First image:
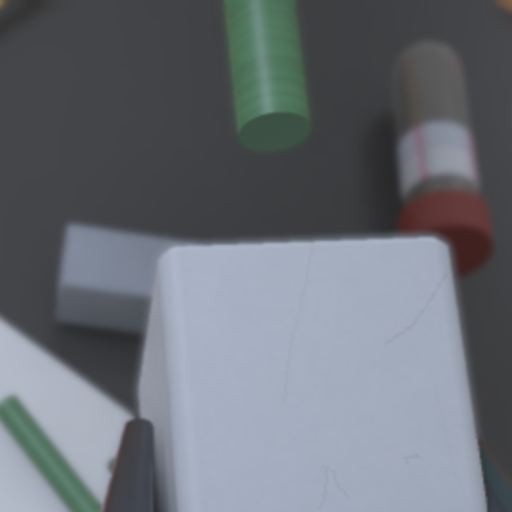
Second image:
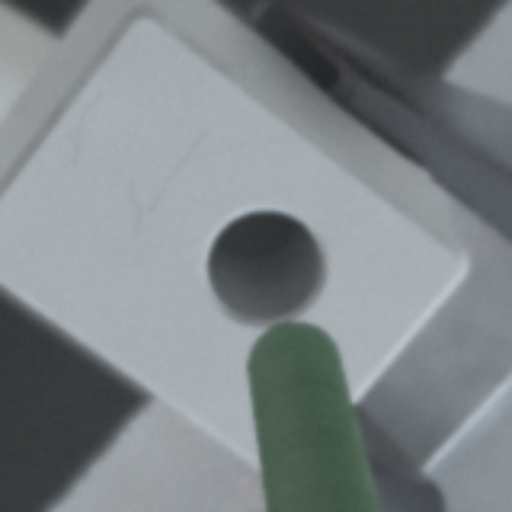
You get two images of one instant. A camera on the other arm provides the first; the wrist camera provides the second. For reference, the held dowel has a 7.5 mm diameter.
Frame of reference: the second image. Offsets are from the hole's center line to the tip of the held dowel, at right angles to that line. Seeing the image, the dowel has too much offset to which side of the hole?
The right
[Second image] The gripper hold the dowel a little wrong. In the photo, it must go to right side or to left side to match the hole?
Left side
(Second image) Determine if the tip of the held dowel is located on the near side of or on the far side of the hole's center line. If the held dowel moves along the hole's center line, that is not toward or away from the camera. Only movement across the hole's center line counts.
far side
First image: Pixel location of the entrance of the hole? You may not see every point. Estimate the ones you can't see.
(299, 303)
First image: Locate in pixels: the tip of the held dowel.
(274, 132)
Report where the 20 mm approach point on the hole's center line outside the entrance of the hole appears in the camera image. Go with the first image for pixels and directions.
(279, 127)
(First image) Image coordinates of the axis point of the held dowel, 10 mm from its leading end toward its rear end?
(264, 48)
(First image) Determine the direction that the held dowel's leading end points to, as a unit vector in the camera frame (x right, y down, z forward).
[0.07, 0.95, -0.29]
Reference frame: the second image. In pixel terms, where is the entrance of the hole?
(264, 267)
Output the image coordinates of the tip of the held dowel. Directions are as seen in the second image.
(294, 366)
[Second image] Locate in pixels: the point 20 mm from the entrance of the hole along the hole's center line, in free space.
(281, 347)
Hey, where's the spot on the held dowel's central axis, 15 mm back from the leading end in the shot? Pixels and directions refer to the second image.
(308, 437)
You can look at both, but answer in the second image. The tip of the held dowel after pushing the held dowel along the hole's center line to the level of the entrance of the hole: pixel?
(278, 293)
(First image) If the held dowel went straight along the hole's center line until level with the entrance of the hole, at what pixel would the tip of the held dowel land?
(292, 293)
